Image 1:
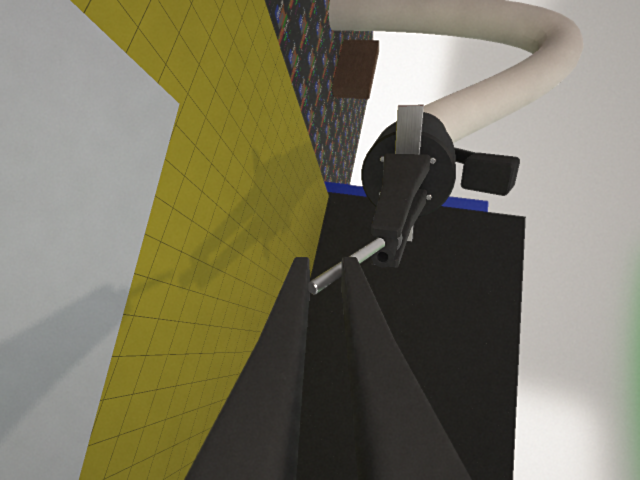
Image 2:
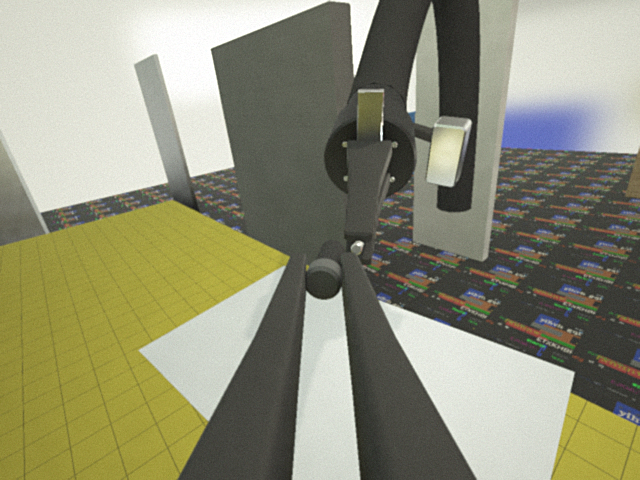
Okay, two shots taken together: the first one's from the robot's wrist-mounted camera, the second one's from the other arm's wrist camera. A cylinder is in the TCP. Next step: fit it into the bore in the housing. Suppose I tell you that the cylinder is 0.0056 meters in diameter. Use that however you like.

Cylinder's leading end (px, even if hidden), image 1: (380, 242)
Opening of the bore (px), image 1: (382, 257)
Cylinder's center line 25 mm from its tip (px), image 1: (355, 259)
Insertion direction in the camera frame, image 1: [0.32, -0.35, 0.88]
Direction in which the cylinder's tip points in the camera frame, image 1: [0.62, -0.32, 0.72]
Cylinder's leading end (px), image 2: (356, 249)
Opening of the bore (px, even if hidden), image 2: (332, 251)
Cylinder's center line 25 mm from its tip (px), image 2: (357, 246)
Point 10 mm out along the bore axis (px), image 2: (335, 244)
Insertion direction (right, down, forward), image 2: [-0.17, 0.36, -0.92]
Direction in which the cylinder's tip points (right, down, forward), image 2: [-0.14, 0.03, -0.99]
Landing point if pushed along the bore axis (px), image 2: (355, 254)
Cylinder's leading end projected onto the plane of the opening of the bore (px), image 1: (382, 238)

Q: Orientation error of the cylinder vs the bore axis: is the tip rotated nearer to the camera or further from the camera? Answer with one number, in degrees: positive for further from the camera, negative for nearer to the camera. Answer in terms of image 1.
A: -7

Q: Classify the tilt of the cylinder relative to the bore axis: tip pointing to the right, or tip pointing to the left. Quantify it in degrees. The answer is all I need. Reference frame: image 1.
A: 18 degrees right

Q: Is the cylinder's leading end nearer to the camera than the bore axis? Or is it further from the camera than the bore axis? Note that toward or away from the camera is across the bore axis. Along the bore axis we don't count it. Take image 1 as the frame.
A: Nearer
